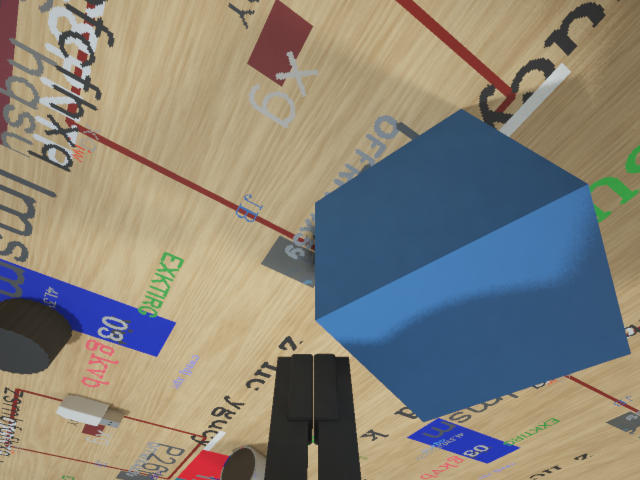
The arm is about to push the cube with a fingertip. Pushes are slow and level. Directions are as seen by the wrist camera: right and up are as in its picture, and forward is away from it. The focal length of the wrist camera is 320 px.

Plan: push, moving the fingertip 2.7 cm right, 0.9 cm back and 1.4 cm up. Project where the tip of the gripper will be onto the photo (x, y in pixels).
(399, 333)

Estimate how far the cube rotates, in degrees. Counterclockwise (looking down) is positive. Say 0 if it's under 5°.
0
